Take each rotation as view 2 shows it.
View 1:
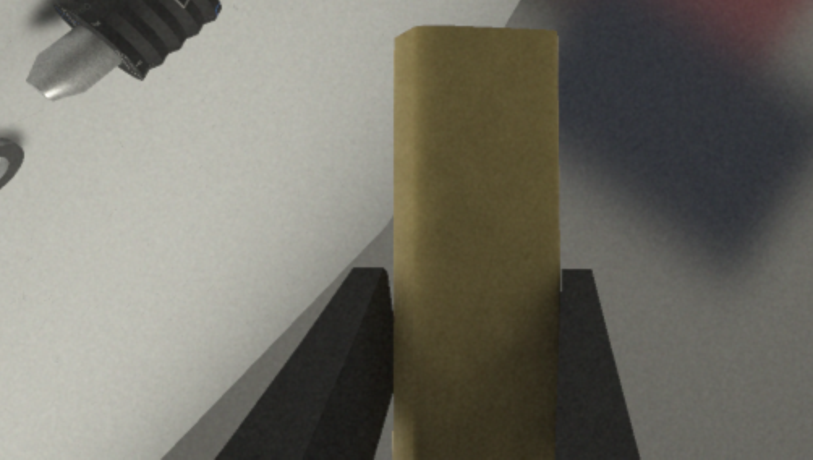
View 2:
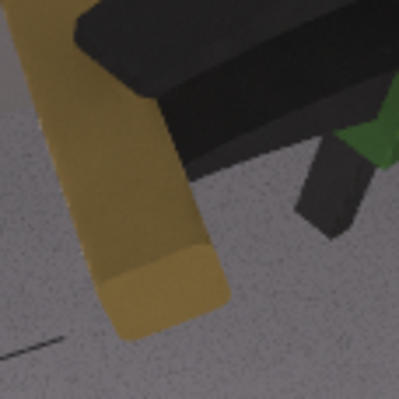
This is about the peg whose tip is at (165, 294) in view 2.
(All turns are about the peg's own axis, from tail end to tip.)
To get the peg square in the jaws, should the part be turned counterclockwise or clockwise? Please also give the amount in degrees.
25 deg clockwise
